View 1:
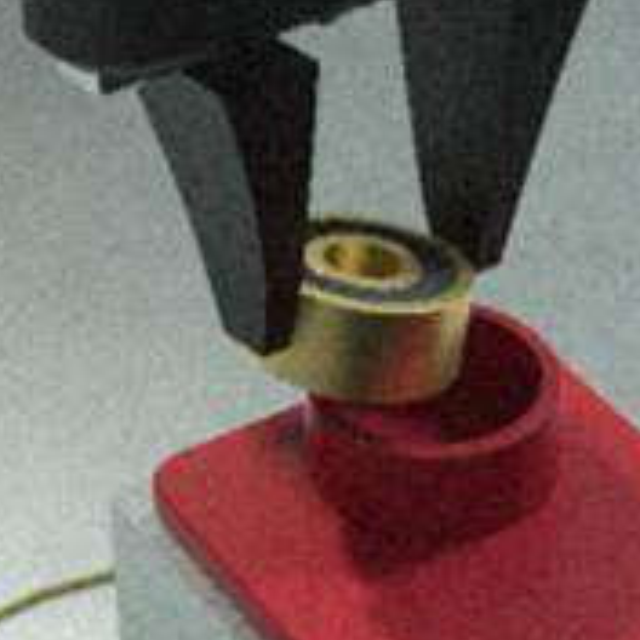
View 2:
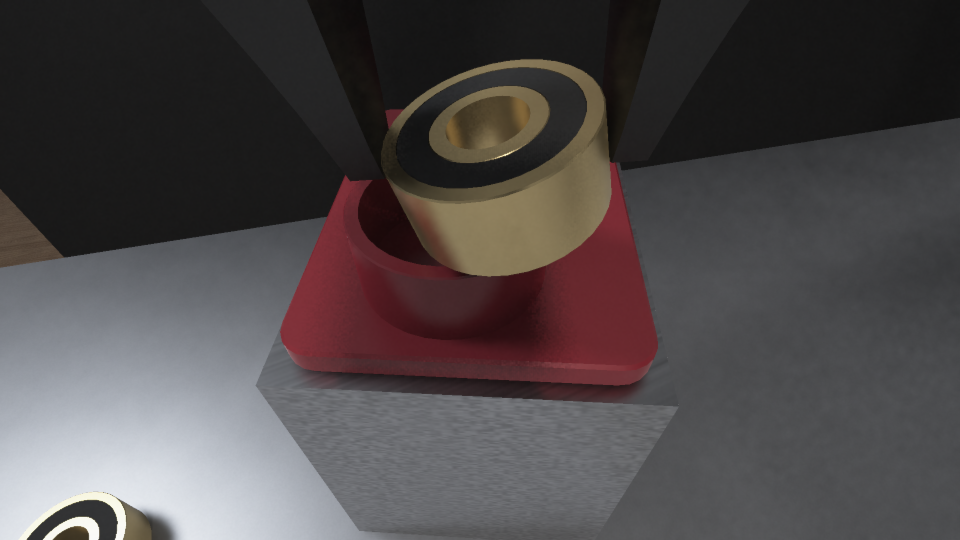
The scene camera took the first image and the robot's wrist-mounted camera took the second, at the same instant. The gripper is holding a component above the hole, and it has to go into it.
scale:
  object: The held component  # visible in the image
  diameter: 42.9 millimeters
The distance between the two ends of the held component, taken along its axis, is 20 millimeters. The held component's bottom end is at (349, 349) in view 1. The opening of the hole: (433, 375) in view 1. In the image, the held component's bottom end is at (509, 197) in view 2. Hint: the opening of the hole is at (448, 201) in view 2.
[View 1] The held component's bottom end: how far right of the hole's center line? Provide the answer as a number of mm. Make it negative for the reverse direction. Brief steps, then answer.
Leading end at (349, 349), hole at (433, 375)
Gap along the axis ≈ 7.6 mm
Pushed straight in, it lands at (349, 380)
Its miss has a component of 83.3 px left
Scale that way ≈ 5.11 px/mm
Offset = 83.3 / 5.11 = 16.3 mm
Answer: -16.3
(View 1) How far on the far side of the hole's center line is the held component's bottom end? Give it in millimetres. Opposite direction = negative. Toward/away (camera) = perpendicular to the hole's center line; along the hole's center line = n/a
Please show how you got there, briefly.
View 1: leading end at (349, 349), hole at (433, 375)
View 2: leading end at (509, 197), hole at (448, 201)
Let g be the gap along the axis, d the offset away from view 1's camera, and s the offset to the right in view 1
s ≈ -16.3 mm
In view 1 it looks 4.9 mm out along the axis: 0.78 g + 0.62 d + 0.01 s = 4.9
In view 2 it looks -0.1 mm out along the axis: 0.78 g - 0.47 d + 0.41 s = -0.1
Solving: g = 7.6 mm, d = -1.4 mm
Answer: -1.4
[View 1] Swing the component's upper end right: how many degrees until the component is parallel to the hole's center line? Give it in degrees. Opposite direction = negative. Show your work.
Leading end at (349, 349)
10 mm back along its center line: (356, 304)
If it were straight, that would be at (348, 308)
The difference has a component of 8.5 px right
At about 5.17 px/mm, that's 8.5 / 5.17 = 1.6 mm
Its upper end leans asin(1.6 / 10) = 9° that way, so its leading end points left
Answer: -9
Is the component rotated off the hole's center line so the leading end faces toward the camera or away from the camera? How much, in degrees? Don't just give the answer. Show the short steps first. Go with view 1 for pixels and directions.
Leading end at (349, 349)
10 mm back along its center line: (356, 304)
If it were straight, that would be at (348, 308)
The difference has a component of 6.0 px away from the camera
At about 3.12 px/mm, that's 6.0 / 3.12 = 1.9 mm
Its upper end leans asin(1.9 / 10) = 11° that way, so its leading end points toward the camera
Answer: toward, 11 degrees
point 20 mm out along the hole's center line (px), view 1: (432, 293)
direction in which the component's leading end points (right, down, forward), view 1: [-0.11, 0.92, 0.38]
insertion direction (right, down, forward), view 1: [0.07, 0.84, 0.54]
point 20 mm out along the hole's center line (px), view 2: (442, 126)
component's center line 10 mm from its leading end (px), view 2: (498, 161)
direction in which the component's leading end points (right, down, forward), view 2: [0.26, 0.62, 0.74]
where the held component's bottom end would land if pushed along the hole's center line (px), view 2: (508, 224)
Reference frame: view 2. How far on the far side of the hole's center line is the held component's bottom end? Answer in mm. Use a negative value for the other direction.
-8.6
